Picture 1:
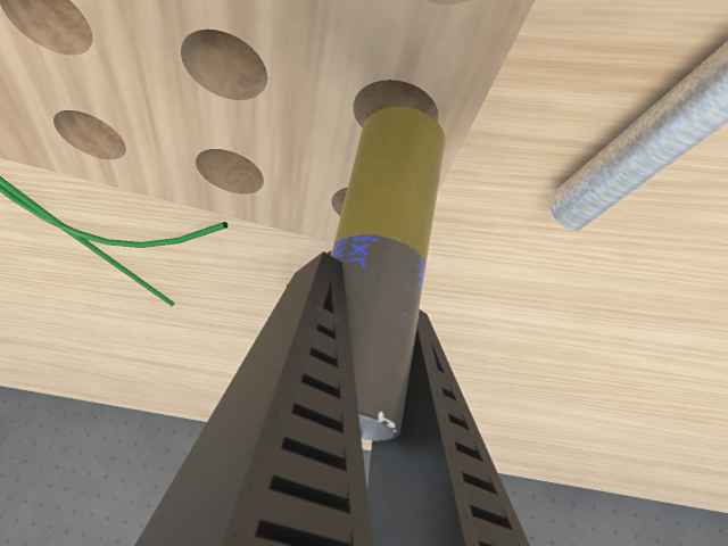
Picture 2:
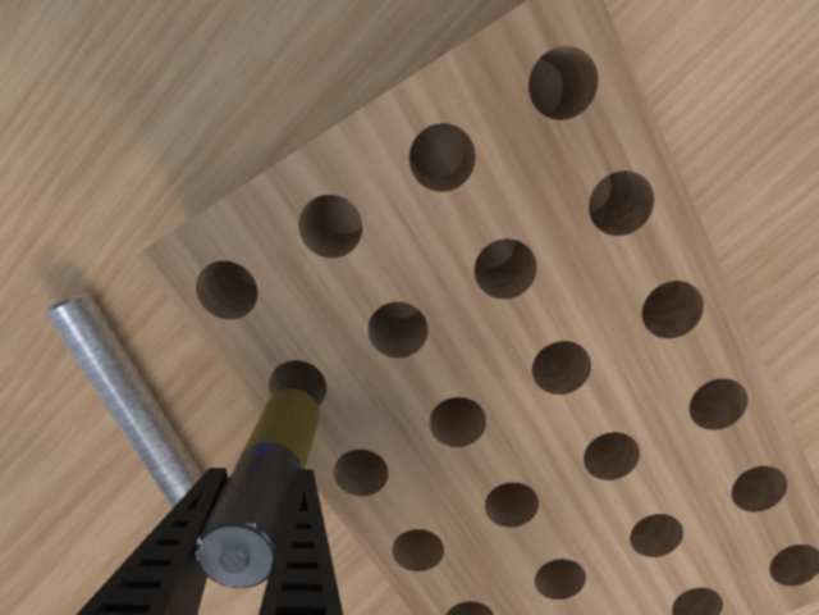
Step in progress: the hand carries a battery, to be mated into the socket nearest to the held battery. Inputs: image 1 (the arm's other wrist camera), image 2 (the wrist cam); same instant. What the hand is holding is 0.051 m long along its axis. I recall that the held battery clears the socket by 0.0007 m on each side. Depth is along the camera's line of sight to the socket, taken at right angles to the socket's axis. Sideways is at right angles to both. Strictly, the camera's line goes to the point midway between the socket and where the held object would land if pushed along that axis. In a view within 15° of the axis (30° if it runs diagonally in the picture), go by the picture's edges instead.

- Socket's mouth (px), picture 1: x=395, y=113
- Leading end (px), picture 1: x=403, y=136
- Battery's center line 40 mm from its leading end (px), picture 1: x=359, y=354
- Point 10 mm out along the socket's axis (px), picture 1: x=386, y=156
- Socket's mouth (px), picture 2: x=297, y=387
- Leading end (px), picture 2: x=292, y=413
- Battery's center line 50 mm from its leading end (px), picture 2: x=235, y=557
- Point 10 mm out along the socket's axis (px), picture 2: x=290, y=405
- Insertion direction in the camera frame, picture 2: [0.00, -0.31, 0.95]
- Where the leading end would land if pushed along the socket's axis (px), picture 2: x=298, y=399
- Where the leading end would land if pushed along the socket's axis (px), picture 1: x=410, y=104
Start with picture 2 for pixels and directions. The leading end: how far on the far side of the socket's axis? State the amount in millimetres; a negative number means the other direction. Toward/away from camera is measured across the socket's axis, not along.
3
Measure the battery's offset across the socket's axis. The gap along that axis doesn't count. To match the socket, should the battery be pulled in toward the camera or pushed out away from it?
Pulled in
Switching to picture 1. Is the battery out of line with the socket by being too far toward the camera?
Yes
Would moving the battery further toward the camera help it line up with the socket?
No
